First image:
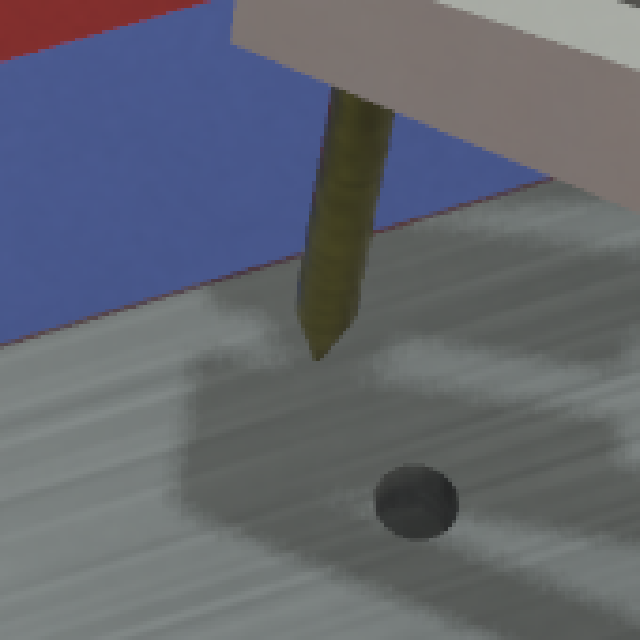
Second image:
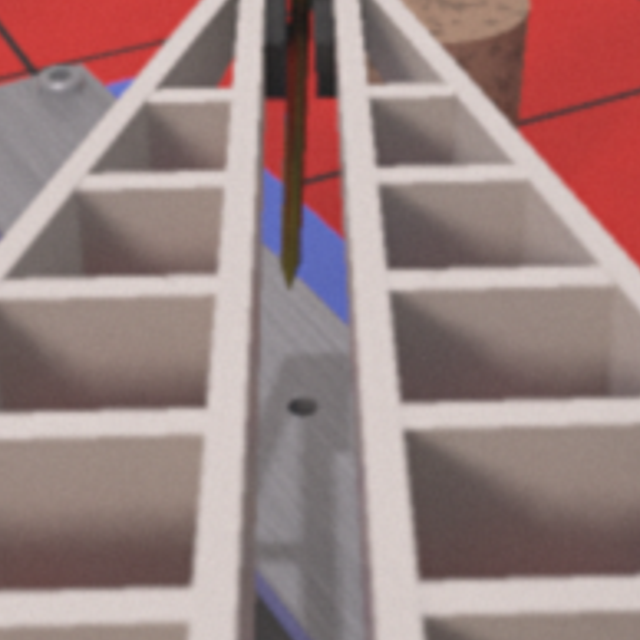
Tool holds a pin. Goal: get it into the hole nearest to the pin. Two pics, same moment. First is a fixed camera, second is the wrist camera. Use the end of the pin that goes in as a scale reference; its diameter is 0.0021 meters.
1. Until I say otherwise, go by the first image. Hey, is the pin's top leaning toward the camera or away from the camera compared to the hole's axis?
Away

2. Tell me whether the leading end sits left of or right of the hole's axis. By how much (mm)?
4 mm left

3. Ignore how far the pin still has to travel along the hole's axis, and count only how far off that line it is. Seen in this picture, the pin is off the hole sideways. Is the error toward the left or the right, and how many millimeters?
Toward the left, 4 mm

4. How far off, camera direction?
1 mm too close to the camera.
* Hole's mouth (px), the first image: (416, 502)
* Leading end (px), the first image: (317, 357)
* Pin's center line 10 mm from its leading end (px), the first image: (346, 193)
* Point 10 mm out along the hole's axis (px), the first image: (446, 366)
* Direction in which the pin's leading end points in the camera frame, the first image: [-0.02, 0.59, 0.81]
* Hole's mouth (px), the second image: (302, 407)
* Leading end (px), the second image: (289, 289)
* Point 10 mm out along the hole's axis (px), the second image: (300, 325)
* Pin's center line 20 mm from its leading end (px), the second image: (296, 112)
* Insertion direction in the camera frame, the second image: [0.01, 0.87, 0.49]
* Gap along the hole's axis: 11 mm
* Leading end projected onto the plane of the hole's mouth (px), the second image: (291, 379)
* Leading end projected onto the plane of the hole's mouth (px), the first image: (289, 509)

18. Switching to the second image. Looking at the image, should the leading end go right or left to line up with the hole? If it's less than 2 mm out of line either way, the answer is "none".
none
